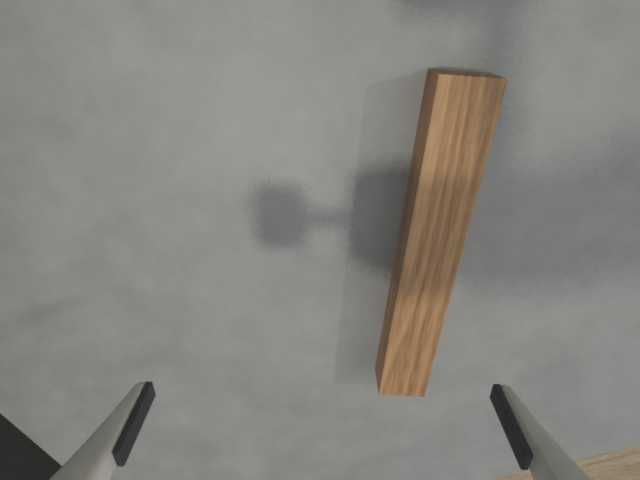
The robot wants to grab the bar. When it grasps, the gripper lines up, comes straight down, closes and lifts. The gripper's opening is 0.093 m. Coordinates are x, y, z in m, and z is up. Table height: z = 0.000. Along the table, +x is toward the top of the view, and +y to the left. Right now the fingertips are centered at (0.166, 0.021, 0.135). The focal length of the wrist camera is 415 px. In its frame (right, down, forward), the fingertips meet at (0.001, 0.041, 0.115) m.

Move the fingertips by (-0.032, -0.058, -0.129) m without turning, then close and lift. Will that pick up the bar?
Yes.
